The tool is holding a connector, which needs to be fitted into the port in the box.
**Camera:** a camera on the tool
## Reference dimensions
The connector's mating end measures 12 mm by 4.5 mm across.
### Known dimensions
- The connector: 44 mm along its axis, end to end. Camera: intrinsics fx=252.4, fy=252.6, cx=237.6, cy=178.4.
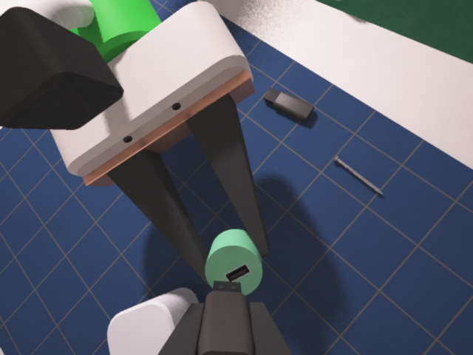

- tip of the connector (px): (226, 286)
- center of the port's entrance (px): (237, 273)
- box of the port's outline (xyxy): [224, 264, 250, 282]
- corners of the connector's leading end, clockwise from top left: (213, 280), (240, 282), (239, 291), (212, 290)
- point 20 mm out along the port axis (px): (235, 299)
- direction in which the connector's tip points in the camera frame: [-0.04, -0.04, 1.00]
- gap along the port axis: 19.5 mm
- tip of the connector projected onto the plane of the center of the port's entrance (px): (230, 262)

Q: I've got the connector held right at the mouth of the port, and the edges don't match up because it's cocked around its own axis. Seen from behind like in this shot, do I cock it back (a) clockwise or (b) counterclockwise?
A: b

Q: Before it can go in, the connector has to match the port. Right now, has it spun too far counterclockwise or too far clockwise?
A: clockwise

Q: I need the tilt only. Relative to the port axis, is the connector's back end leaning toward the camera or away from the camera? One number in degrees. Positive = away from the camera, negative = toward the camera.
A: -10

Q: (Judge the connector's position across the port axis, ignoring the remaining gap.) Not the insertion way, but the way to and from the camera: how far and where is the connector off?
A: 5.6 mm too close to the camera

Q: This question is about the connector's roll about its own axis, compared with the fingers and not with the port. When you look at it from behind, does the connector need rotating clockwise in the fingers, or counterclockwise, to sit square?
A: counterclockwise

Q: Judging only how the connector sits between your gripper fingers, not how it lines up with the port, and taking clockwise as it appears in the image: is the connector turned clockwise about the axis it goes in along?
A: Yes

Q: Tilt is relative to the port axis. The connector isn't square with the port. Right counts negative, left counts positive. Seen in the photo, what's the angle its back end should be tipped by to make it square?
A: 4°
